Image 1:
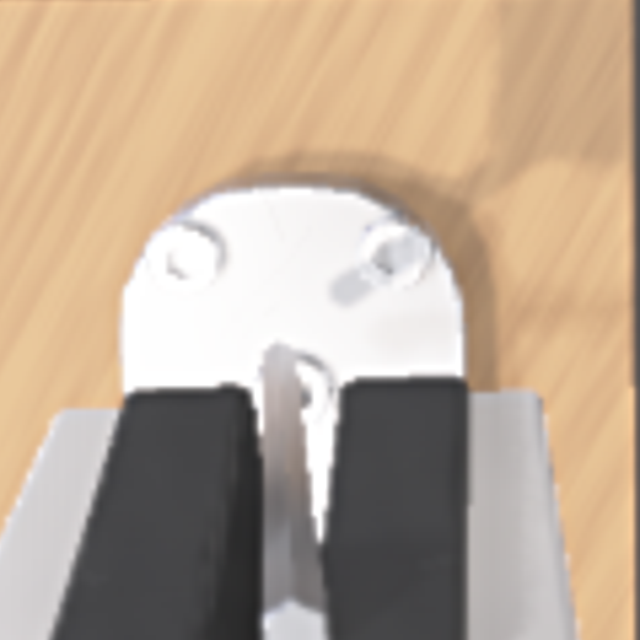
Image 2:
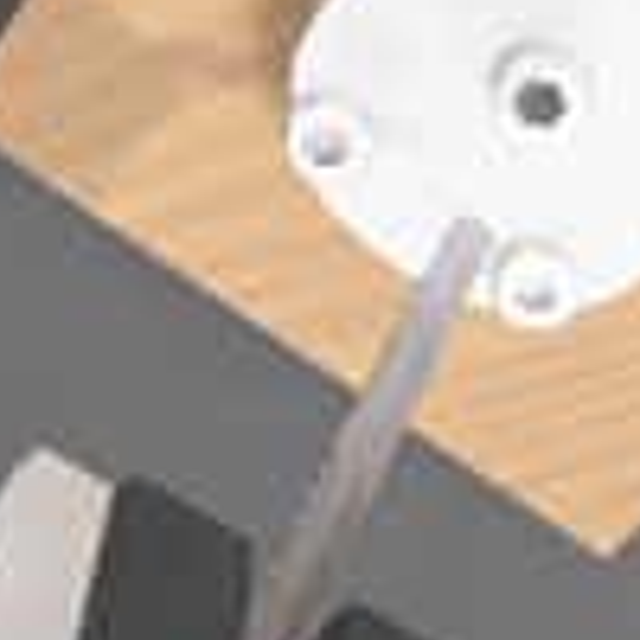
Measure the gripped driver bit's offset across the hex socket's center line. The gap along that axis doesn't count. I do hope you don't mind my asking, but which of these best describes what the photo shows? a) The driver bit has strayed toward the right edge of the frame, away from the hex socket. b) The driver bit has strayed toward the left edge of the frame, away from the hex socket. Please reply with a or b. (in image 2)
b
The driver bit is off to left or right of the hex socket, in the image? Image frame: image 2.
Left
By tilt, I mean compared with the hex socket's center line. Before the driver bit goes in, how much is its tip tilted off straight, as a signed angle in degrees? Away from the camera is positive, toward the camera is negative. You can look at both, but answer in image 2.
-3°
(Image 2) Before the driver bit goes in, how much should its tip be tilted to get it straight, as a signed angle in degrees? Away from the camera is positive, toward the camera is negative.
+3°
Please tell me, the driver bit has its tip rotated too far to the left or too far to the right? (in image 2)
Too far to the right.
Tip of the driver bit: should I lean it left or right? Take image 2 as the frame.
Left.
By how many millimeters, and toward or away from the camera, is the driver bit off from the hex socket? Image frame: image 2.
4.8 mm away from the camera.
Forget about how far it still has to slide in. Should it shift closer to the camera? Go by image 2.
Yes
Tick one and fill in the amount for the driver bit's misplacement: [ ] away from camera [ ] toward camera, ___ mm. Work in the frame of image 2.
Away from camera, 4.8 mm
